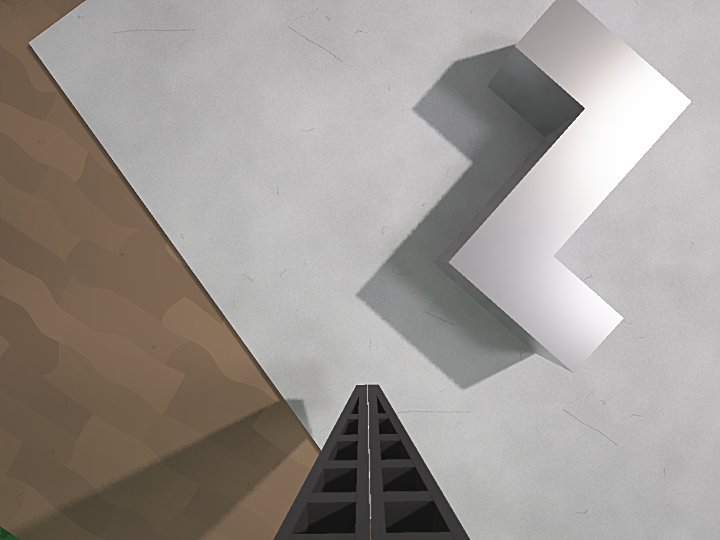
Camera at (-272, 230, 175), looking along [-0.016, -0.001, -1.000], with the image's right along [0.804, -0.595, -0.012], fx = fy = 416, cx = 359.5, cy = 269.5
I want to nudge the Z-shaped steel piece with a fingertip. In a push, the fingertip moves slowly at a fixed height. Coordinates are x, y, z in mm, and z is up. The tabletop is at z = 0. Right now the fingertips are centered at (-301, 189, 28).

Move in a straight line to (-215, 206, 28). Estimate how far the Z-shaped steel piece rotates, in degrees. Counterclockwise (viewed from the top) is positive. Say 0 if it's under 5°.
0

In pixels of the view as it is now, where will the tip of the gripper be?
(533, 223)
